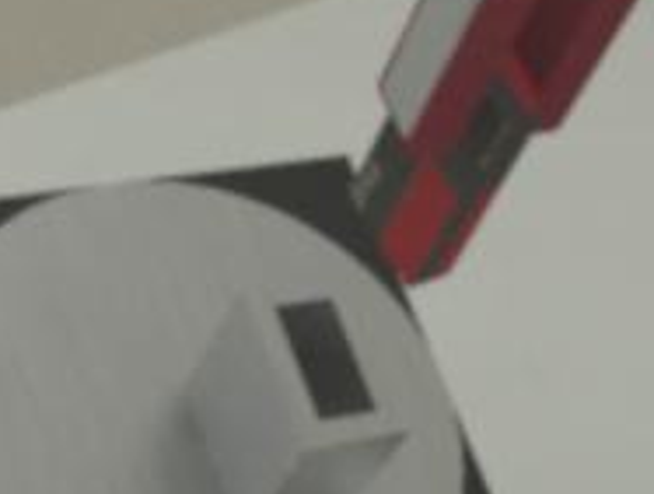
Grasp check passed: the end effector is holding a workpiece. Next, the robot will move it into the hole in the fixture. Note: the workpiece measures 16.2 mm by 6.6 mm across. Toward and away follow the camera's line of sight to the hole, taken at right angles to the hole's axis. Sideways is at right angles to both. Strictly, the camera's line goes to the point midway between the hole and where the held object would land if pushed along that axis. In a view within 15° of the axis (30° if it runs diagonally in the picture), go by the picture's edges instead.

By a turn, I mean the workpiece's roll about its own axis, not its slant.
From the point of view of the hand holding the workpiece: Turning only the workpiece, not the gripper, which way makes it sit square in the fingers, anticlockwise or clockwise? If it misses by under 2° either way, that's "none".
Clockwise
